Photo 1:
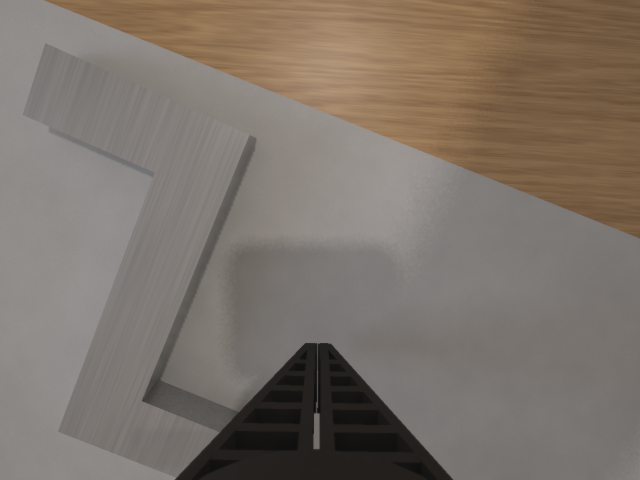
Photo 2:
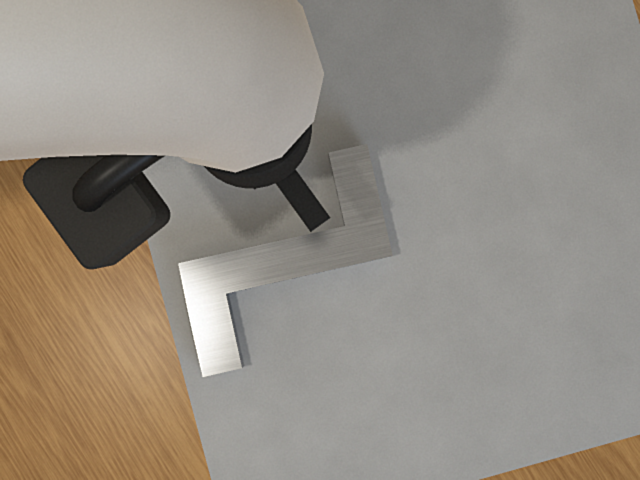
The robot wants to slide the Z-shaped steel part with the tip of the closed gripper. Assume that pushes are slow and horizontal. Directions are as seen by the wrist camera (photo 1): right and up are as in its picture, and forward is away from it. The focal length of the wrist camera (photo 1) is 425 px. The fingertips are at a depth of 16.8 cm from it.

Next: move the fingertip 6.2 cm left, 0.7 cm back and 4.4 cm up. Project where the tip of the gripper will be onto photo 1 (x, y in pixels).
[153, 243]

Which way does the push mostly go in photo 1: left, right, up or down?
left

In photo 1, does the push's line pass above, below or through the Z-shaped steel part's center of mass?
Above it

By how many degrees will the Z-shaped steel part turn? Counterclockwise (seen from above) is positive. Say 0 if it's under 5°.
14
